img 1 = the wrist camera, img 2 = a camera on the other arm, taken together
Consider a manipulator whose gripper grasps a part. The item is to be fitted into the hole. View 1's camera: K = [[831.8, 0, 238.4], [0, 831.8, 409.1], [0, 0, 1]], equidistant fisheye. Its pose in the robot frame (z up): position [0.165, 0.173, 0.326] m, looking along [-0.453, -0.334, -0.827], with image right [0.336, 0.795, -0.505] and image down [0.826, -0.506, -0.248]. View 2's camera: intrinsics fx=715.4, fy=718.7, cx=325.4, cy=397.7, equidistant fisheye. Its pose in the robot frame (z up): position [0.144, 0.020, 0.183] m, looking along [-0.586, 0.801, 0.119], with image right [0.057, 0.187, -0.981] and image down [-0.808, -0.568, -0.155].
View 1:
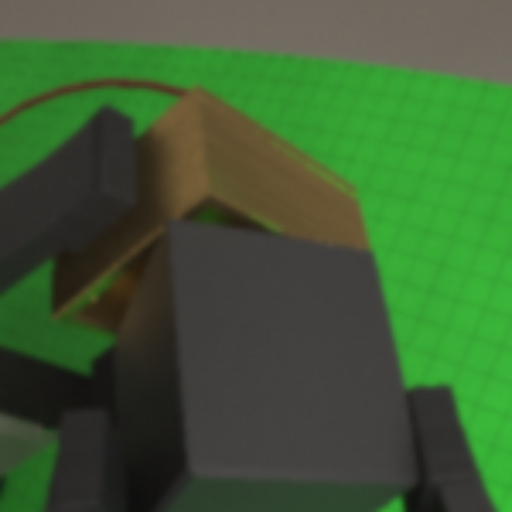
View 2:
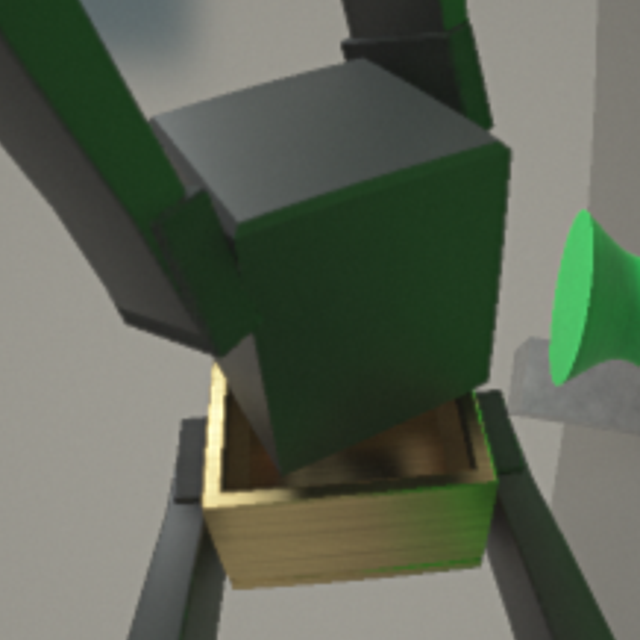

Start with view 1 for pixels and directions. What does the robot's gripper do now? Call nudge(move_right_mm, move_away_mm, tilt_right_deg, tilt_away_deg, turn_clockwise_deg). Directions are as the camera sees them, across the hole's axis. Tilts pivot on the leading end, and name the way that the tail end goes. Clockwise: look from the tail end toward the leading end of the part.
nudge(-4.3, 4.2, 0, 0, 24)
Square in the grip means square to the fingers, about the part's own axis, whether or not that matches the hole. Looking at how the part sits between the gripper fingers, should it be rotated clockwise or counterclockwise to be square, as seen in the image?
Counterclockwise
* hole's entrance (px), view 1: (216, 302)
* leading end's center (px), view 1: (236, 292)
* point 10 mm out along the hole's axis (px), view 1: (220, 344)
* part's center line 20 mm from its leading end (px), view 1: (248, 381)
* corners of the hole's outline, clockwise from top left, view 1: (76, 317), (210, 211), (355, 290), (220, 371)
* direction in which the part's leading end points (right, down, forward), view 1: [-0.11, -0.89, 0.45]
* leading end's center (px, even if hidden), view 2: (336, 360)
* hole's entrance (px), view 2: (339, 387)
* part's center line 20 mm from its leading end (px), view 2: (327, 274)
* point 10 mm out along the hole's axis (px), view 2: (336, 347)
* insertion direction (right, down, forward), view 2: [0.08, 0.68, 0.73]
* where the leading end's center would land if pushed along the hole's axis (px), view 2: (336, 364)
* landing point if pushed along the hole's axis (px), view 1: (236, 288)
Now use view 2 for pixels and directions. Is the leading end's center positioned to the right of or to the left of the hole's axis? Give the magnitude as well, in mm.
0.2 mm left
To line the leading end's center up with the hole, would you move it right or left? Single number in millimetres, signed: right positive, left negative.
0.2
